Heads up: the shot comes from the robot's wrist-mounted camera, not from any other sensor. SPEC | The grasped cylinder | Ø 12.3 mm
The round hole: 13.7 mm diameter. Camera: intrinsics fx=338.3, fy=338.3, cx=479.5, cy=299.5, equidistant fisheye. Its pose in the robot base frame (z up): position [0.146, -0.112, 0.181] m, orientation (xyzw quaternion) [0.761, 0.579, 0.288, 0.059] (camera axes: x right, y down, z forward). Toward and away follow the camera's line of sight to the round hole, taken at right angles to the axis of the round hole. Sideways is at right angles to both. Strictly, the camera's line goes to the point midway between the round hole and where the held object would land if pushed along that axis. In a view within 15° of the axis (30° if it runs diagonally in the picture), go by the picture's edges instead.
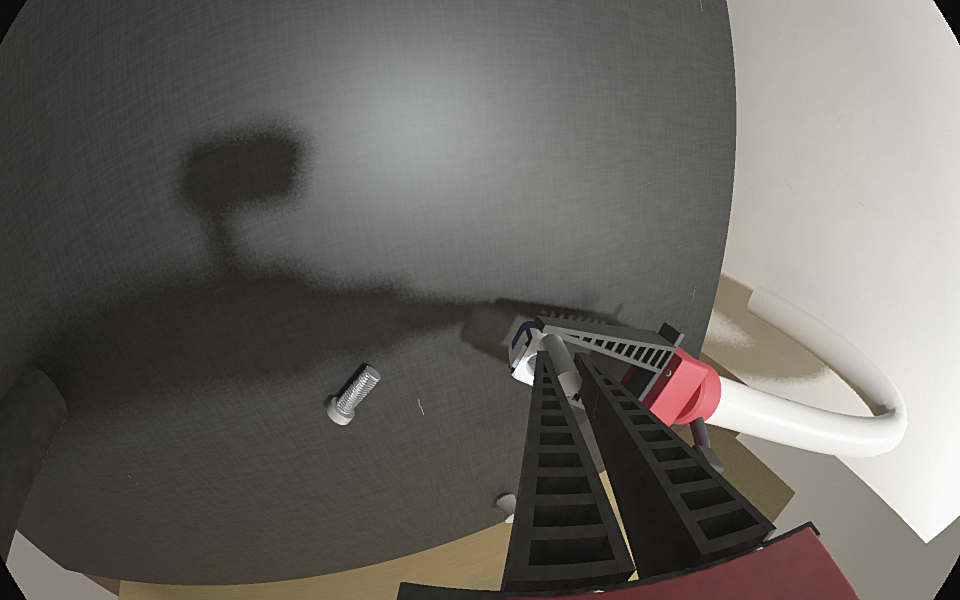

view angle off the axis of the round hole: 29 deg
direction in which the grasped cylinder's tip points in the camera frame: [0.00, -0.31, 0.95]
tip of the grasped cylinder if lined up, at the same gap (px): (538, 367)
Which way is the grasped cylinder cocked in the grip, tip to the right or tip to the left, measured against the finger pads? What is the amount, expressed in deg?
2 deg left
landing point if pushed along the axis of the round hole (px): (550, 344)
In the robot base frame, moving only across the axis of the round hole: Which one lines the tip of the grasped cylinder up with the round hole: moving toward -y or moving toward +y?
-y
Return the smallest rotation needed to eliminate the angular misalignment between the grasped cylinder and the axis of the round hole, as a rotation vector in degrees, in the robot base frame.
[1, -2, 0]
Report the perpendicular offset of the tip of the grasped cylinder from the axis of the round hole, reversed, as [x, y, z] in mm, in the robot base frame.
[11.4, -8.1, 0.1]
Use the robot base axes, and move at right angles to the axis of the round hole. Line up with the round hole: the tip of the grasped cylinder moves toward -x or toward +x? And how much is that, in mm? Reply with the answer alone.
11.4 mm +x
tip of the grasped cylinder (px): (551, 344)
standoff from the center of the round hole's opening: 0.4 mm
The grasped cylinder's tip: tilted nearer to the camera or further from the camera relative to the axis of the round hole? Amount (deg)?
2 deg nearer
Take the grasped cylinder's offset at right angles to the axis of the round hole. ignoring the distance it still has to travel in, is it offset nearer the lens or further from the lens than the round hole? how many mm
nearer the lens, 10.0 mm
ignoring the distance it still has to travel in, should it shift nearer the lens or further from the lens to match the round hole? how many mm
further from the lens, 10.0 mm
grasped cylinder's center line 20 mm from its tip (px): (559, 363)
